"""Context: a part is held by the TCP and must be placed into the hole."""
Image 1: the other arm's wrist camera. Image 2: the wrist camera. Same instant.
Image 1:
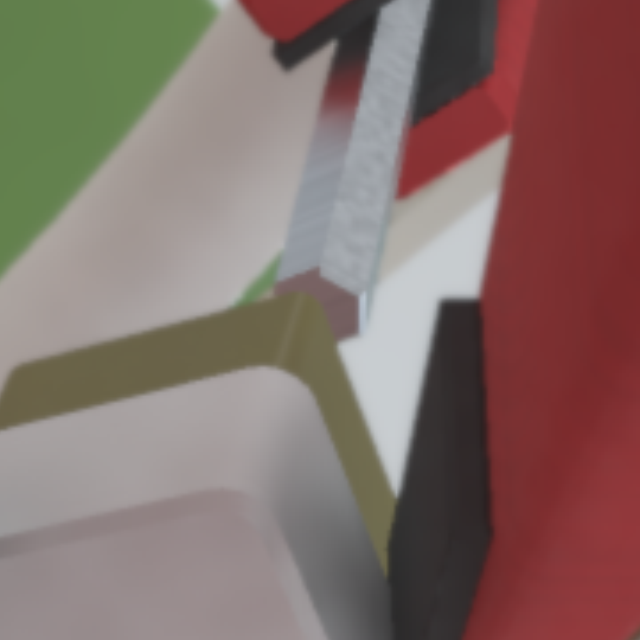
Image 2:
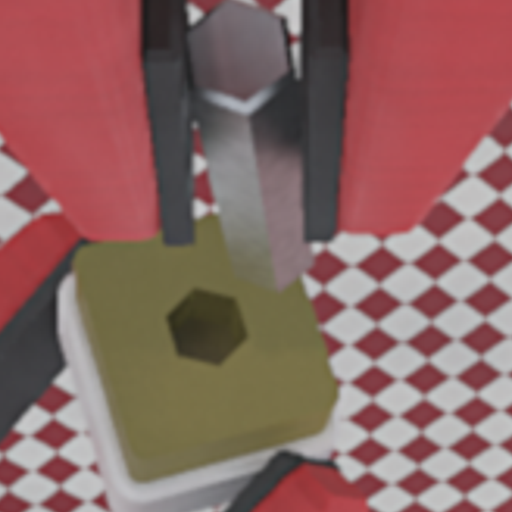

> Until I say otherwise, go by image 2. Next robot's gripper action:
Tilt the part's rear end 6.4° right and 6.4° to the far side, pivoting on its tip. Turn it 8.6° counterclockwise, as seen from its rear end. Move the part 4.0 mm left. Then guide it straight in.
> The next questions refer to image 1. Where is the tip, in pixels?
(319, 312)
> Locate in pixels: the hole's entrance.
(212, 465)
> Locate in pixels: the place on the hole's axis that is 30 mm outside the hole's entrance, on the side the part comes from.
(292, 236)
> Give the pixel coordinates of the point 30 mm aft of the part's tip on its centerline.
(376, 67)
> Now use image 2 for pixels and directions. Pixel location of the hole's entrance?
(207, 326)
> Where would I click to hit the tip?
(271, 249)
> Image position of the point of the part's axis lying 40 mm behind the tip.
(244, 89)
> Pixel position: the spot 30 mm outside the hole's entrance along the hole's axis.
(229, 214)
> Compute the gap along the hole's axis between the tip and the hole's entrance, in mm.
24.2 mm
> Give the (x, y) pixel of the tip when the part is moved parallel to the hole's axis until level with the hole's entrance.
(248, 336)
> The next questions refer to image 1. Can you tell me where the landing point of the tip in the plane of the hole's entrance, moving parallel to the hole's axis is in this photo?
(258, 503)
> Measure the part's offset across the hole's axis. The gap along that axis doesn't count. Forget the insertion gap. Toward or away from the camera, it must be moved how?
Toward the camera
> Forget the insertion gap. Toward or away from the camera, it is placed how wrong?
Too far away from the camera
